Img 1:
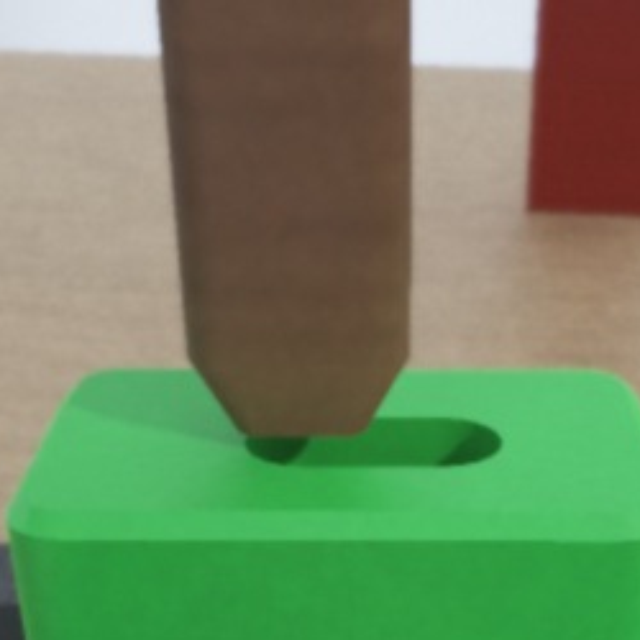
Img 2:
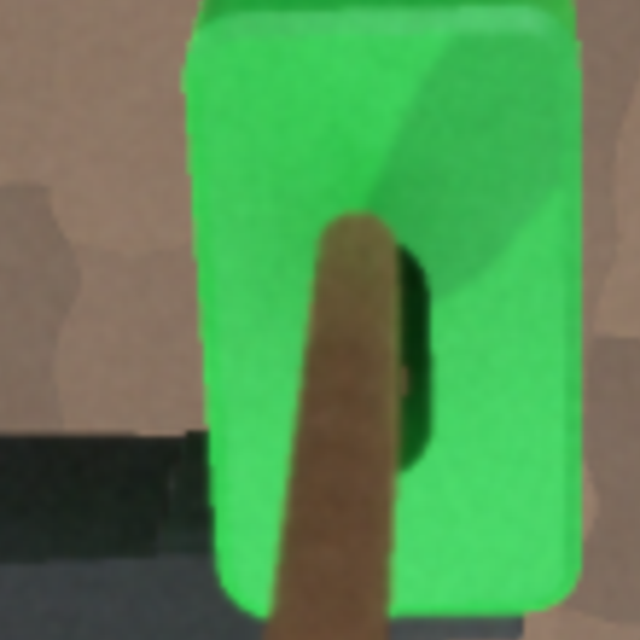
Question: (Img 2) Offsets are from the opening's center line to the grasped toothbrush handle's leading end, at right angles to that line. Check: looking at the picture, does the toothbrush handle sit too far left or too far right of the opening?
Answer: Too far left
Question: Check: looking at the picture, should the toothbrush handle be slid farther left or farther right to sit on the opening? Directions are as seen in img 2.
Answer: Farther right
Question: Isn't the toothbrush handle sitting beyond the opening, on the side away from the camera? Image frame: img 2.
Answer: No
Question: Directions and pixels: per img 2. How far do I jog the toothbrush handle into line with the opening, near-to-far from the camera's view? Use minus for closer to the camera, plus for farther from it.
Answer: +4 mm
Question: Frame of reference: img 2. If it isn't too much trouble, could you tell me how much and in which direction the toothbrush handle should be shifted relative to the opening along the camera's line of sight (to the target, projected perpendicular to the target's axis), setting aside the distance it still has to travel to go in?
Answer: 4 mm away from the camera
